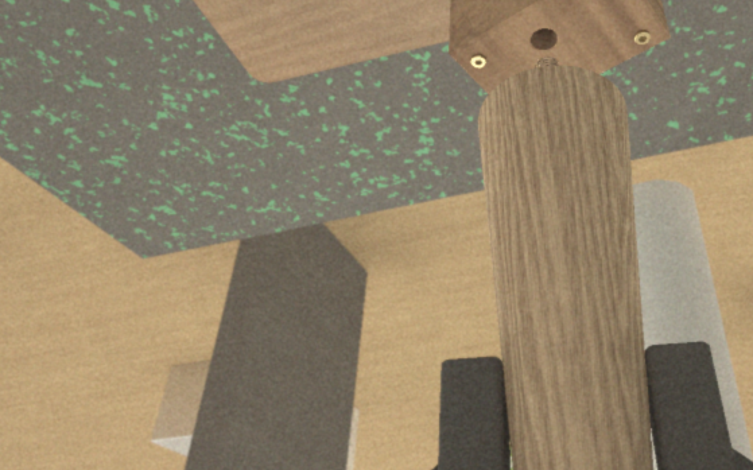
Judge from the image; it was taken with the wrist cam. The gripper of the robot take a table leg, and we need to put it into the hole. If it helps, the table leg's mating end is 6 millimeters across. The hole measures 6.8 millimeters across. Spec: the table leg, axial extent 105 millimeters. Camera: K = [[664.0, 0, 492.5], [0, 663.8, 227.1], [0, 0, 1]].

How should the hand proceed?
It's lined up and straight, so push it straight in.
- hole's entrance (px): [544, 40]
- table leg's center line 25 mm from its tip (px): [553, 142]
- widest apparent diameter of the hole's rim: 27 px
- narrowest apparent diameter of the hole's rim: 21 px
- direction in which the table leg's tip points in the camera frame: [-0.01, -0.82, 0.57]
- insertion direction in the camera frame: [-0.01, -0.82, 0.57]
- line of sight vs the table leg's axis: 42°
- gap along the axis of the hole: 9.7 mm
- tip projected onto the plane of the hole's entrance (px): [544, 39]
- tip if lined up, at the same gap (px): [546, 66]
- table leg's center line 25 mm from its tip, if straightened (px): [554, 142]
